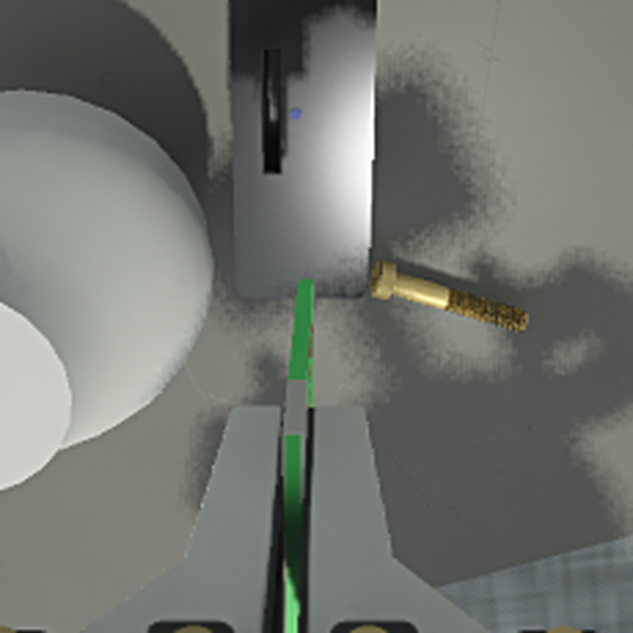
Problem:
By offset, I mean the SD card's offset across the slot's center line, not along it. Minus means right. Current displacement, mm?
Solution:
-10 mm
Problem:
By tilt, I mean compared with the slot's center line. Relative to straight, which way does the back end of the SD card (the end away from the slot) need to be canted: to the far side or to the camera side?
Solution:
Far side
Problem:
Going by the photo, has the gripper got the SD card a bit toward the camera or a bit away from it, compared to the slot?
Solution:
A bit away from the camera, 18 mm.
